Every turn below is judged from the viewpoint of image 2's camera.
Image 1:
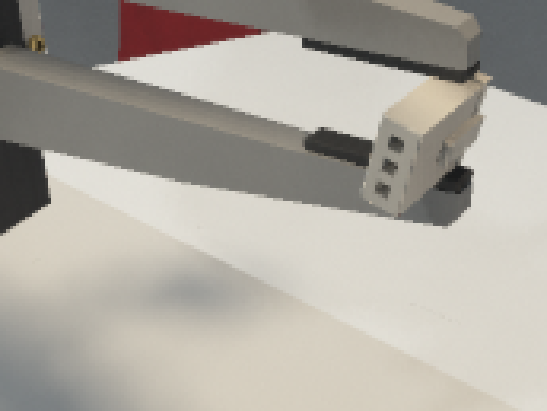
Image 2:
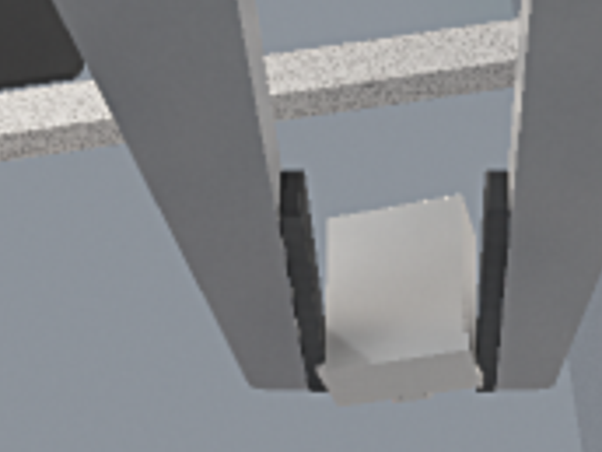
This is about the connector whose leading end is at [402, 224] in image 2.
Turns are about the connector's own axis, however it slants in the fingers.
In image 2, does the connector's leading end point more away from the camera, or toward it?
away
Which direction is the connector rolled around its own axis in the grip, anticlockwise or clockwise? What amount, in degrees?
14 deg anticlockwise
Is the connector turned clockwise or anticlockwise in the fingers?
anticlockwise
